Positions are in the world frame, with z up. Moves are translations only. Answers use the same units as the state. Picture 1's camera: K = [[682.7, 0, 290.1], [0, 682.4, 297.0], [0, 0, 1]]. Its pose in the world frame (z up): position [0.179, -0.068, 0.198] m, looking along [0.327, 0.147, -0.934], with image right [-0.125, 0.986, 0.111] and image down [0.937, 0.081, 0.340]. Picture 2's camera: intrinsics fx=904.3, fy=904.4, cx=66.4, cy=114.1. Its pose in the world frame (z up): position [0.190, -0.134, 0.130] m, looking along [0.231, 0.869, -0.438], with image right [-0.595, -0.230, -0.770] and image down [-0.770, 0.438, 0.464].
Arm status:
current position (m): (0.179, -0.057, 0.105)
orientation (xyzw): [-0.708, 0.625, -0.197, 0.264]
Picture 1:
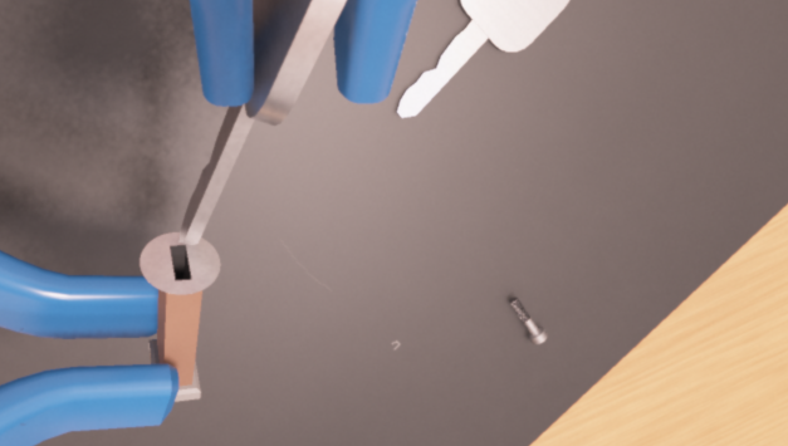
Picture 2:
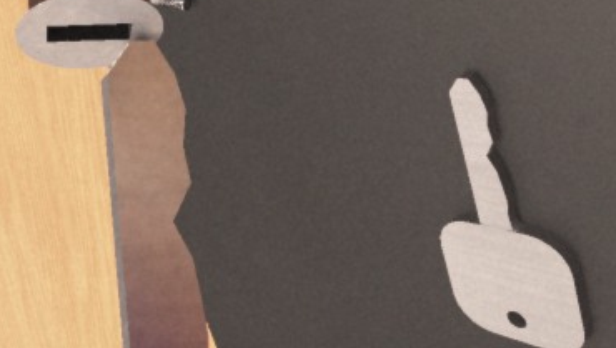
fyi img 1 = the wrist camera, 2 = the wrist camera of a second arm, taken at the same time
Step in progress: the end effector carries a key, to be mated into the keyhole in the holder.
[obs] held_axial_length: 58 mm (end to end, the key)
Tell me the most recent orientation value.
[-0.708, 0.625, -0.197, 0.264]
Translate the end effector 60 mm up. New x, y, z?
(0.179, -0.057, 0.165)
